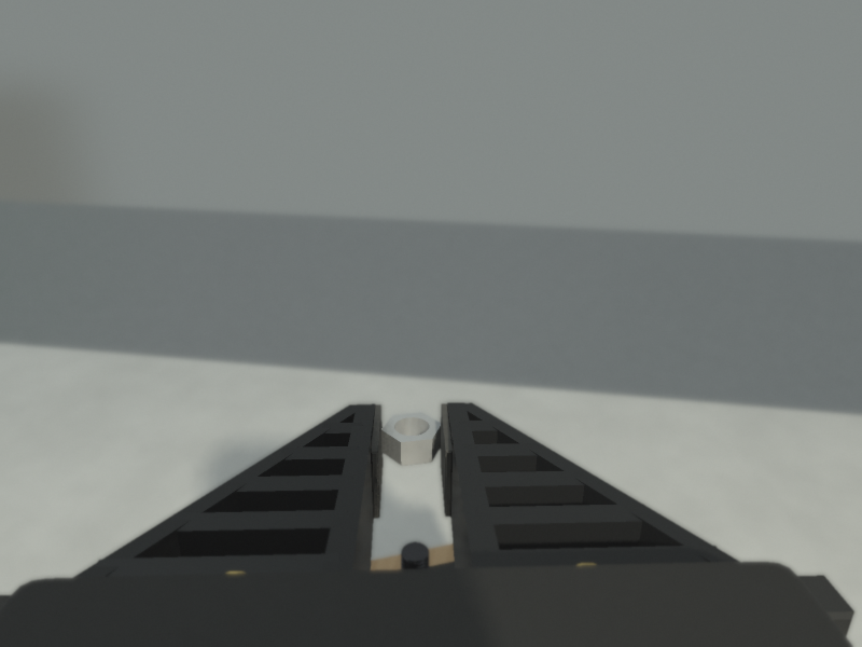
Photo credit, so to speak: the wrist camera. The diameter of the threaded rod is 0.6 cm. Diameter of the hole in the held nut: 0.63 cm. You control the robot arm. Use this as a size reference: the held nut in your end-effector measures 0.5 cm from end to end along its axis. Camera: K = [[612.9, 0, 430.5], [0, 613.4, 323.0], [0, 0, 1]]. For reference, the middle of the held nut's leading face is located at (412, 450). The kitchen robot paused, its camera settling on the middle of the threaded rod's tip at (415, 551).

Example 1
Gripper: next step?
Move the held nut 0.6 mm right and 2.4 mm farther from the camera. Then guide it straight on.
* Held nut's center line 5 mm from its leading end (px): (411, 426)
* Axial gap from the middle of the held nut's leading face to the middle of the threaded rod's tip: 26.0 mm
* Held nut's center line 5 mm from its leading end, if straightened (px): (412, 427)
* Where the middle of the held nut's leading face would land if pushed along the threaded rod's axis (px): (412, 559)
